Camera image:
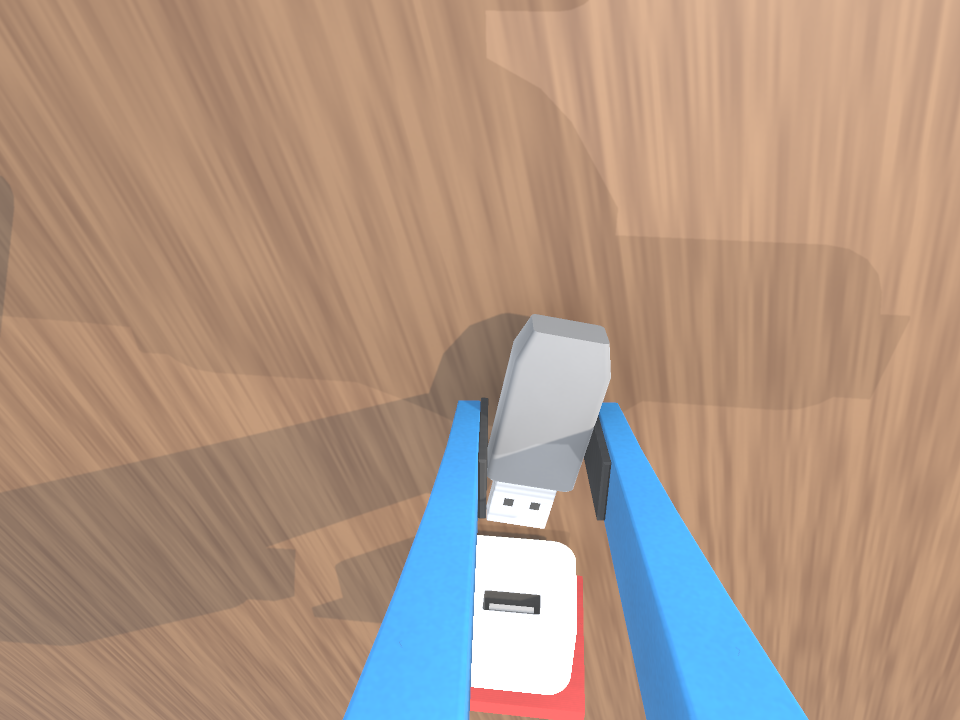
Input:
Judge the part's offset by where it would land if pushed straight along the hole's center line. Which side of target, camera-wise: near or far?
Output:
Far.

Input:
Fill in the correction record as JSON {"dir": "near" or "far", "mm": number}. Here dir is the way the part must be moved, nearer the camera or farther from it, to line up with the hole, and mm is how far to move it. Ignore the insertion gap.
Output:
{"dir": "near", "mm": 6.3}

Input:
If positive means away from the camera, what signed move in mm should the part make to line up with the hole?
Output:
-6.3 mm

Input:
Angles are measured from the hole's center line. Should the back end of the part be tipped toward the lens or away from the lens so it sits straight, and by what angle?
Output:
Toward the lens, 8°

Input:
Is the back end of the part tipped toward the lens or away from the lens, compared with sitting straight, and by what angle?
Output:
Away from the lens, 8°

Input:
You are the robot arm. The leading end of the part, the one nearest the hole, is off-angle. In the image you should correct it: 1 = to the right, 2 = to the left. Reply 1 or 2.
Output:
1

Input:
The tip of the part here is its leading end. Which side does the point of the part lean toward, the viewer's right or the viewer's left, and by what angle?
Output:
The viewer's left, 11°

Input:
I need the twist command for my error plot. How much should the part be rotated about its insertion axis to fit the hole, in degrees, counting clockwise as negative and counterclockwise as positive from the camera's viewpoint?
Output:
-5°
